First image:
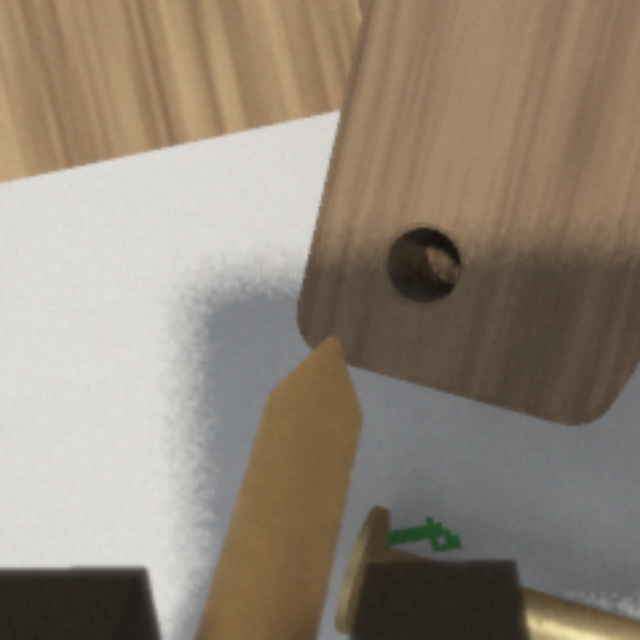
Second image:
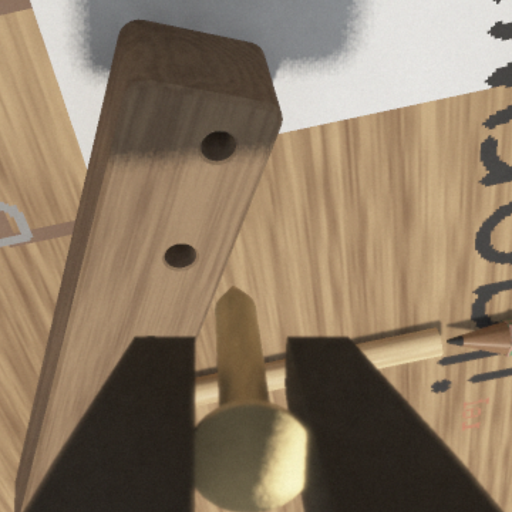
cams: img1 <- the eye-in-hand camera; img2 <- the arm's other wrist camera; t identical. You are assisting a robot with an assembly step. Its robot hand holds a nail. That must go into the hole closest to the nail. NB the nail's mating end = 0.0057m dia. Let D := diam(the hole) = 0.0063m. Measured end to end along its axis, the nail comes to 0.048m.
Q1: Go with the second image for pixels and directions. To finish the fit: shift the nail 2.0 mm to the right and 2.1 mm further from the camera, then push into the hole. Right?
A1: Not yet. Tilt the nail's back end 24° further from the camera, pivoting on its tip. Then make that move, and push it straight in.
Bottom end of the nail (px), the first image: (332, 341)
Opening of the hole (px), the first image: (422, 266)
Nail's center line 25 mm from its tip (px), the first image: (267, 595)
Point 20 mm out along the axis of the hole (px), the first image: (363, 288)
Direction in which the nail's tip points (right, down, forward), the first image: [0.00, -0.54, 0.84]
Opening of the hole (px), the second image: (218, 147)
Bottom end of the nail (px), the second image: (233, 288)
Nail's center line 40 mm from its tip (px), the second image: (245, 421)
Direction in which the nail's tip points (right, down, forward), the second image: [-0.01, -0.40, 0.91]
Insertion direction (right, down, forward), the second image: [-0.11, -0.73, 0.68]
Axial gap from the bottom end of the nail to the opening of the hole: 37.2 mm
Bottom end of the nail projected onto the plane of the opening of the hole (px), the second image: (205, 140)
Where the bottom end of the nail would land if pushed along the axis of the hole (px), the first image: (451, 286)
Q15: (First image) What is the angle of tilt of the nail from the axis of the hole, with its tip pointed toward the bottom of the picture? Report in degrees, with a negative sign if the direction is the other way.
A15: -23
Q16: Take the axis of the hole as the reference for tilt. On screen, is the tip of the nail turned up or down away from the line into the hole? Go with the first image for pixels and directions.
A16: up
